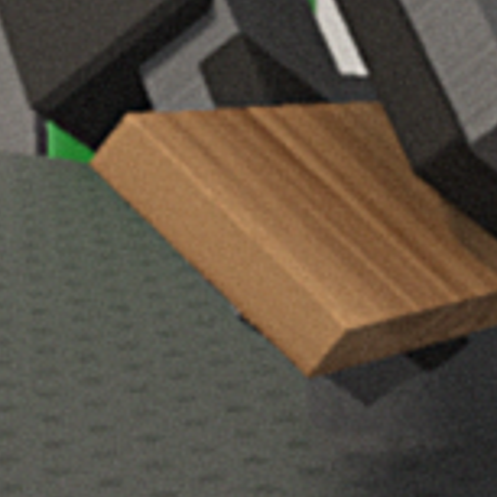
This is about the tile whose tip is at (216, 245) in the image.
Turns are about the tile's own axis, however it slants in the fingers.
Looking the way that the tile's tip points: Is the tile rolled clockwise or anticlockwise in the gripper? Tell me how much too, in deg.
clockwise, 13°

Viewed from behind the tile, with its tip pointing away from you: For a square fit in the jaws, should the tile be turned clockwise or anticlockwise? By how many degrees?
anticlockwise, 13°

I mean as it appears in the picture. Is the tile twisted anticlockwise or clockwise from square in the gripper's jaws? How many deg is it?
anticlockwise, 13°

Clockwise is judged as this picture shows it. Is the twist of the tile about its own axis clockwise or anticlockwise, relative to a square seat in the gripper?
anticlockwise
